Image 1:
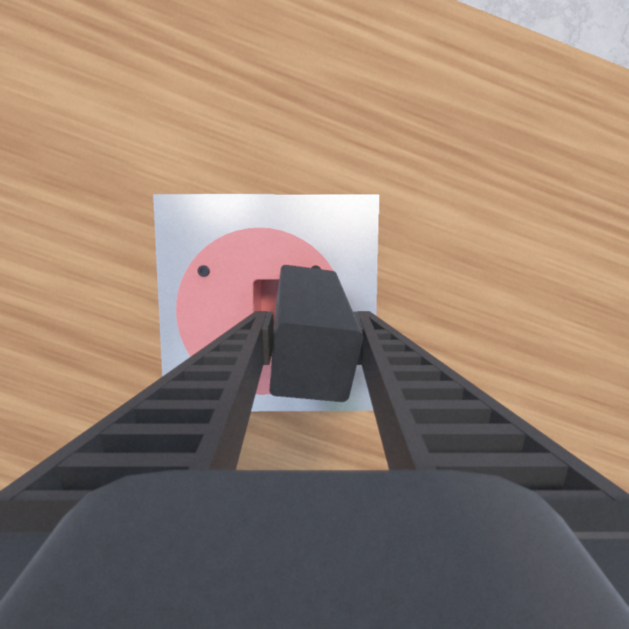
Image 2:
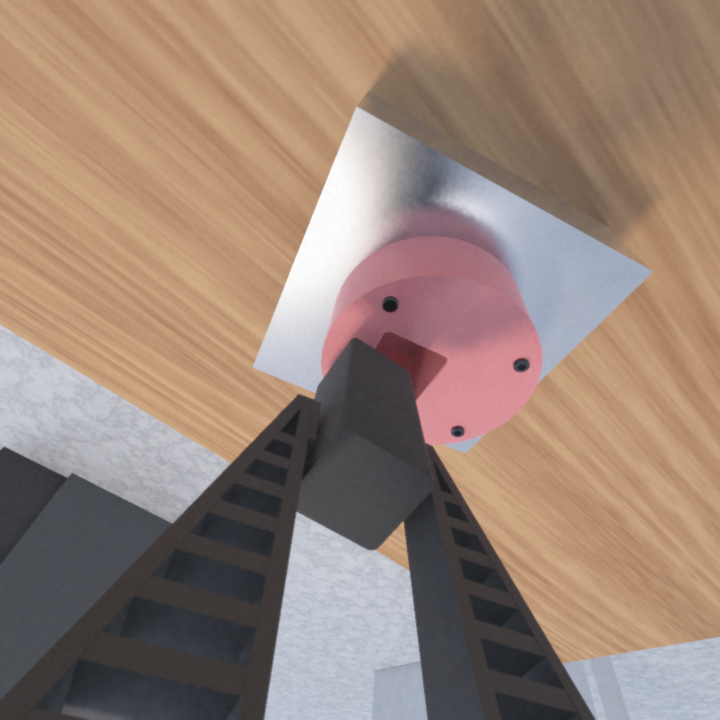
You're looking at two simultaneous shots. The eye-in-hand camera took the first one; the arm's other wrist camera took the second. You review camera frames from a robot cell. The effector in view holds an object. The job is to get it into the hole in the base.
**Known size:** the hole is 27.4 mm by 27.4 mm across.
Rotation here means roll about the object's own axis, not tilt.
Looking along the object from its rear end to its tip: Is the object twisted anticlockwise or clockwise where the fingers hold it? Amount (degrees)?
9° clockwise
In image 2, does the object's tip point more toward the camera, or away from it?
Away
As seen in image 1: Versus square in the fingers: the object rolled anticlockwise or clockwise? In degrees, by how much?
9° clockwise
